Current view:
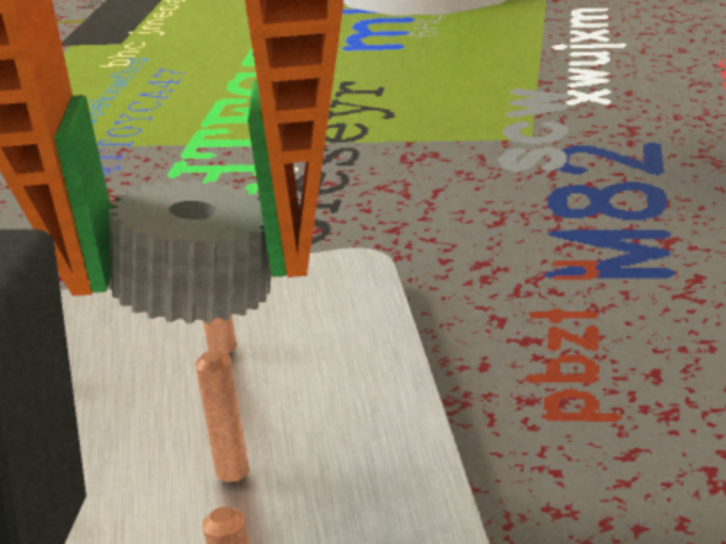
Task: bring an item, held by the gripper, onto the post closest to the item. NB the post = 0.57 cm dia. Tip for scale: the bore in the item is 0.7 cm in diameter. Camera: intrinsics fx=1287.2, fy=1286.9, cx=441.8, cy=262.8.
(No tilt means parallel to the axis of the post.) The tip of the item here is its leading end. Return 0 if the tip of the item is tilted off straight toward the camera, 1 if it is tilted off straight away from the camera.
0
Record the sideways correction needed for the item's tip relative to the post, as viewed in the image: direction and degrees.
Right, 11°
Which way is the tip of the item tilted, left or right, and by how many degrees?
Left, 11 degrees
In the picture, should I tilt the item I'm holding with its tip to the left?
No
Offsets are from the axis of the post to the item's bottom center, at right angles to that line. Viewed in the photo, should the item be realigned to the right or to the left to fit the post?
Right
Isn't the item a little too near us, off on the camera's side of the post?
Yes
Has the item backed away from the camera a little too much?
No
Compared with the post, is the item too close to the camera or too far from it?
Too close
